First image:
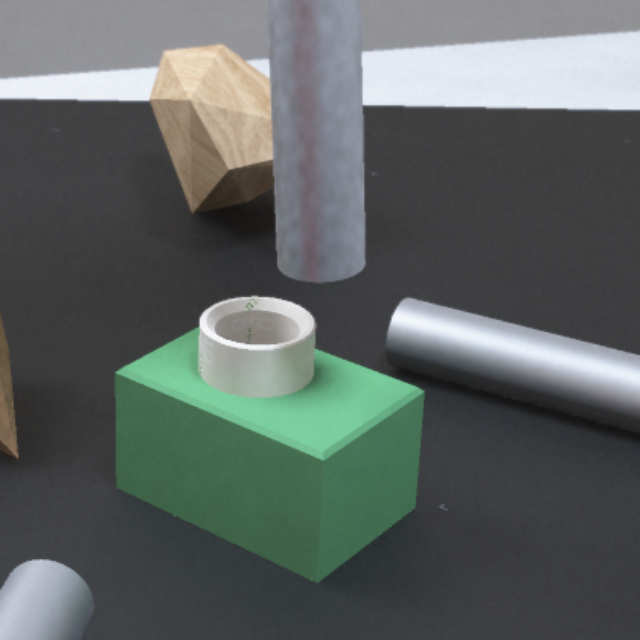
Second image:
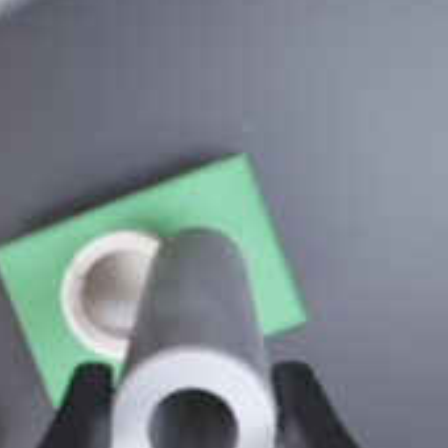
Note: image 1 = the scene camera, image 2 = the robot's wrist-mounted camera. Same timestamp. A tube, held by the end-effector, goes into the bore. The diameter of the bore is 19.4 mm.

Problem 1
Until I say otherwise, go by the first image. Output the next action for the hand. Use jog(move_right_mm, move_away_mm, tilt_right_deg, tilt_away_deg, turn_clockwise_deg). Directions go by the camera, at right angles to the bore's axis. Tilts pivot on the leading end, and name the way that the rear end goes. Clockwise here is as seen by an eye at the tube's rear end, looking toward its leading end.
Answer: jog(-13.6, 8.6, 4, 1, 0)
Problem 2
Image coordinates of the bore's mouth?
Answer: [257, 321]
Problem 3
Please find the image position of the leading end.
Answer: [321, 262]
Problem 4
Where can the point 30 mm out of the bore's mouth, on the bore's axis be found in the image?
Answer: [261, 198]
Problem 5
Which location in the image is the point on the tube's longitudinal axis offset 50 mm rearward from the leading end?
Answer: [315, 41]
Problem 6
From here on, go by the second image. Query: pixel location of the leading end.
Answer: [197, 275]
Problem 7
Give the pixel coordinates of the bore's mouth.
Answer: [125, 296]
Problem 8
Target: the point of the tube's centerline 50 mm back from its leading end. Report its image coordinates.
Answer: [195, 339]
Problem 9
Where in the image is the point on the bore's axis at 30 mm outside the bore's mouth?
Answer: [117, 319]
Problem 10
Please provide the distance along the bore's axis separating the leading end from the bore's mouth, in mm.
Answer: 19.1 mm
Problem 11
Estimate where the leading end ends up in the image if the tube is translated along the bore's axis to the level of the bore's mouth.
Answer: [196, 264]
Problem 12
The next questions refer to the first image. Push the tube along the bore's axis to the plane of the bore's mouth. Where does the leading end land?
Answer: [317, 341]
